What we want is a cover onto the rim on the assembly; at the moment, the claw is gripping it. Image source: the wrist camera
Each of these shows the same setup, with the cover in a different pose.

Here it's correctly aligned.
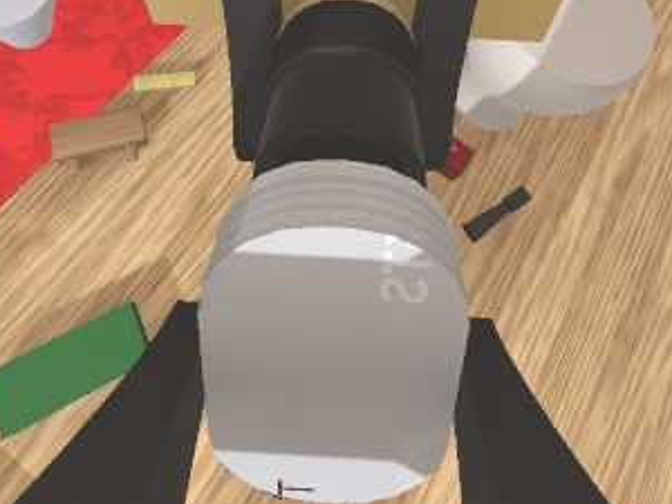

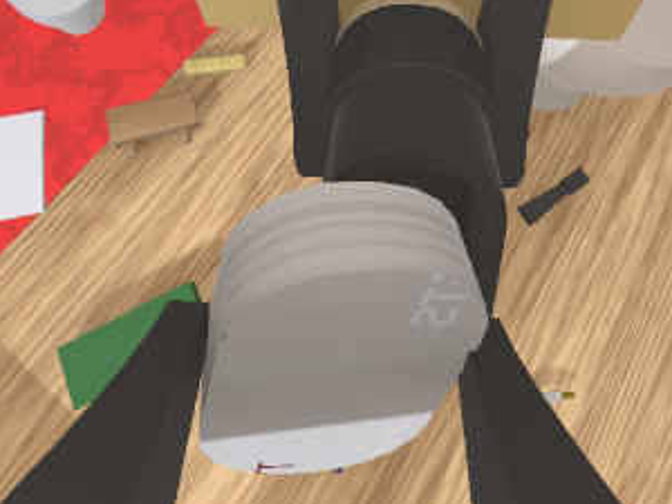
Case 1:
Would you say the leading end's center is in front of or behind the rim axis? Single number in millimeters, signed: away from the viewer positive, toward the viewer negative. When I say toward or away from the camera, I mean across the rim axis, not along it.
-1.9
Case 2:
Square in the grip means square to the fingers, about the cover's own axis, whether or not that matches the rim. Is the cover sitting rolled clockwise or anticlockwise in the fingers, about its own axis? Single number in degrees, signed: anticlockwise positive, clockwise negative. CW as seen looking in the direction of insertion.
-11
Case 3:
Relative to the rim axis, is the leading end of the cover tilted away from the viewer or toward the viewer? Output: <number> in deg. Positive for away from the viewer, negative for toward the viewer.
-7

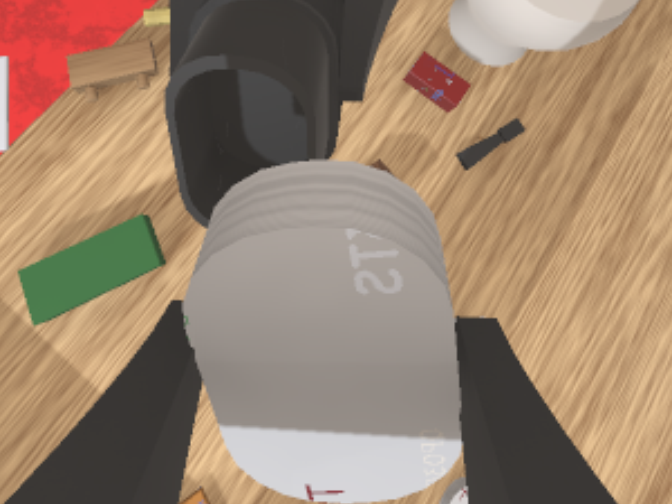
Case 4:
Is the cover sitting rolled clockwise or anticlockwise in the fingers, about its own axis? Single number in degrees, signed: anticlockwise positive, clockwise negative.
+10
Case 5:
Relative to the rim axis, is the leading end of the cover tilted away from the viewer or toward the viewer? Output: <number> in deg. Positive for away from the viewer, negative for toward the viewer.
+7

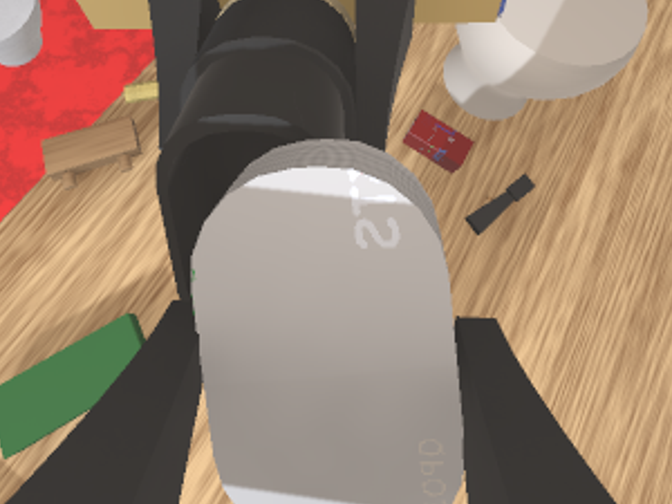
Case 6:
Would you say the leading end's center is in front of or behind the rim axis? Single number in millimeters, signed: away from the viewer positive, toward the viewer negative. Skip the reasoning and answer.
+3.5
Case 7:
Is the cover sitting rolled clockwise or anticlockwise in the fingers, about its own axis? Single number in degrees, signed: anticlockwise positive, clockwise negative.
+9
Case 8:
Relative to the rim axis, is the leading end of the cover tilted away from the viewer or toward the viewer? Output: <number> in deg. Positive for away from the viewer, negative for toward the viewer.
+18

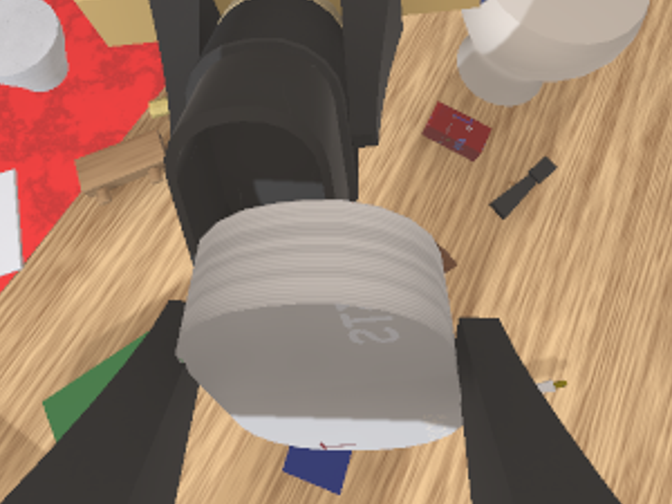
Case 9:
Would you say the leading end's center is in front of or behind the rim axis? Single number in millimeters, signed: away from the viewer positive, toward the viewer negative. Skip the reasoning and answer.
-3.9
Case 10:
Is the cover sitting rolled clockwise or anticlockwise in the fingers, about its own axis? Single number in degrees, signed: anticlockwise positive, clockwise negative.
+13
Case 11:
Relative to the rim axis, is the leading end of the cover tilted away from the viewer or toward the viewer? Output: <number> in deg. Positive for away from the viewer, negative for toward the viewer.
-16

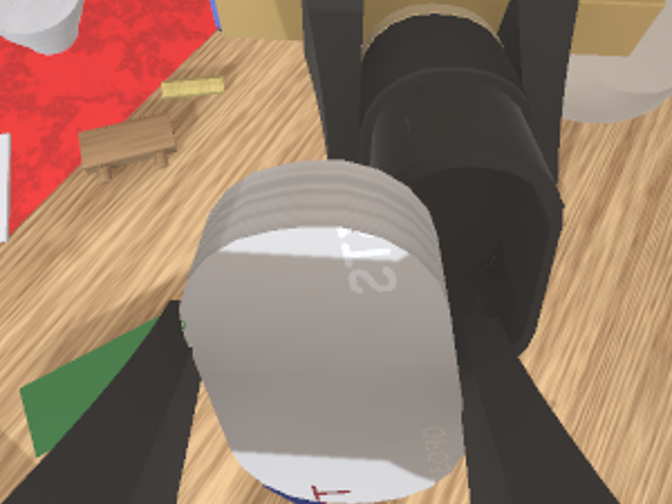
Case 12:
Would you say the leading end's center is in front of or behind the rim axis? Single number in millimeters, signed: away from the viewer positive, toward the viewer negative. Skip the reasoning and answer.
-3.1
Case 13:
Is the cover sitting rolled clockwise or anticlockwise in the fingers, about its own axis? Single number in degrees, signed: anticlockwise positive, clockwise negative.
+12
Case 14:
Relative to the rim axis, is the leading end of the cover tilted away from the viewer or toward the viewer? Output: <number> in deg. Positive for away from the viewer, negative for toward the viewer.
0

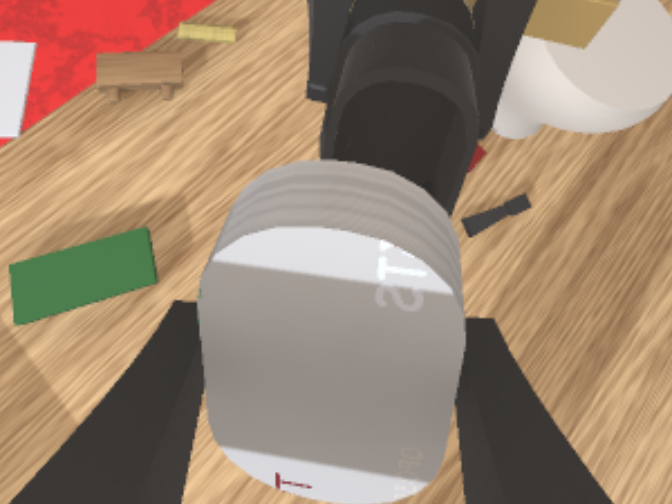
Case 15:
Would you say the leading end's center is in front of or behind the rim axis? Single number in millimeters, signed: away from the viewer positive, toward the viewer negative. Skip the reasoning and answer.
-0.7
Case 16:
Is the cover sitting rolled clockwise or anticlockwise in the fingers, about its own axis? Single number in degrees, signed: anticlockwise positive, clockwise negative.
0
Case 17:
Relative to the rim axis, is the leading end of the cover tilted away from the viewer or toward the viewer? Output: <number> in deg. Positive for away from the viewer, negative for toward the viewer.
0

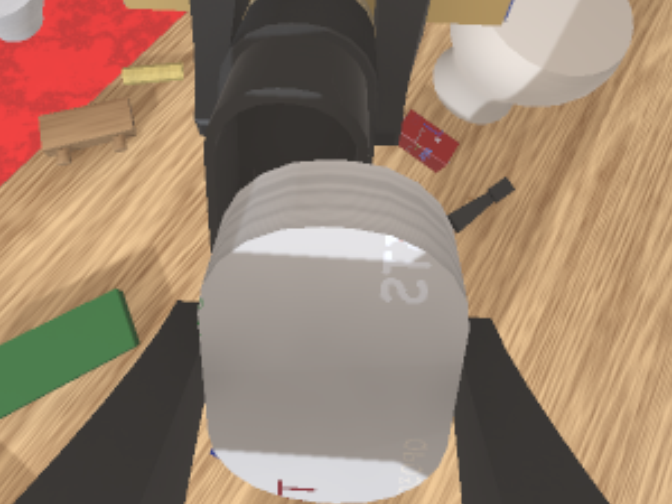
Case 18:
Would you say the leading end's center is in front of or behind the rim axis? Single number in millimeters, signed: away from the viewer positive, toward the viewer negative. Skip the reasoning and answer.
+0.9
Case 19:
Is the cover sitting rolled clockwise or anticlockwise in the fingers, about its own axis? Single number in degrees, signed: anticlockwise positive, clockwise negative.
0
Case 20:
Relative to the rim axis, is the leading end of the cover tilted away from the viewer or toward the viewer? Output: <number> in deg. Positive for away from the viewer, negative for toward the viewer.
0
